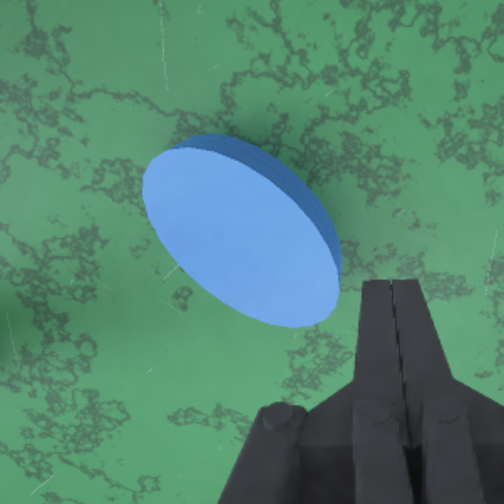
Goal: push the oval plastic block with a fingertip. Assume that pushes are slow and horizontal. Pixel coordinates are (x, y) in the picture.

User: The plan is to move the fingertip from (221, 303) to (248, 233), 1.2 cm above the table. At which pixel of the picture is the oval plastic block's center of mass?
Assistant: (252, 230)

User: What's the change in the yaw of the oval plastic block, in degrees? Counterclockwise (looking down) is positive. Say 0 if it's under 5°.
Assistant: 0
